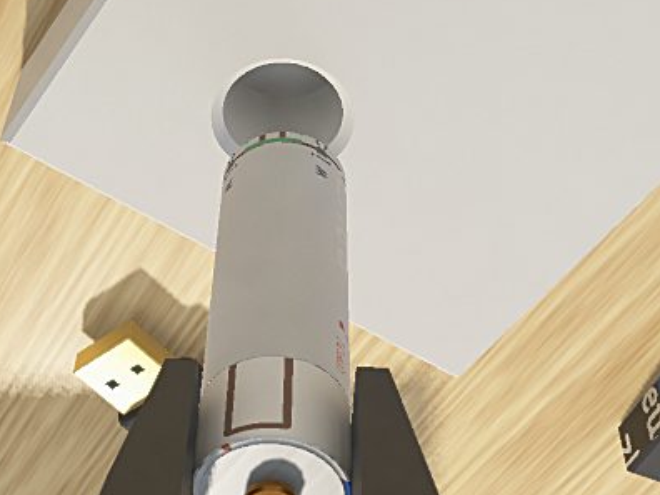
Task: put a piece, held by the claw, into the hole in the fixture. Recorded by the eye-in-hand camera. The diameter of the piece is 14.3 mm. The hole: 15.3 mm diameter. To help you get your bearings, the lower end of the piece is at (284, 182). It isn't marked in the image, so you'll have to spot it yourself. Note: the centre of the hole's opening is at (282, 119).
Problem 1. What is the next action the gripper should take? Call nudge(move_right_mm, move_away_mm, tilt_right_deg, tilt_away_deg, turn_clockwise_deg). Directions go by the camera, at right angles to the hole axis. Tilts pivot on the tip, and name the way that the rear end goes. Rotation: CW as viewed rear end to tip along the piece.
nudge(-0.6, 2.5, 0, 3, 0)
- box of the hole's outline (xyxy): [222, 68, 343, 168]
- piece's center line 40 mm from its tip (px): (274, 419)
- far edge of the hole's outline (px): (280, 168)
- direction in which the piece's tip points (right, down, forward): [0.04, -0.55, 0.83]
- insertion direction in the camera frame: [0.04, -0.60, 0.80]
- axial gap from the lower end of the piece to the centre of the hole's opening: 16.6 mm
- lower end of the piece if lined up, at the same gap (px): (278, 199)
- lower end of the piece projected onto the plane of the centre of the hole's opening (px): (287, 102)
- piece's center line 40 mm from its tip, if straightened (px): (274, 436)
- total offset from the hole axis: 2.6 mm
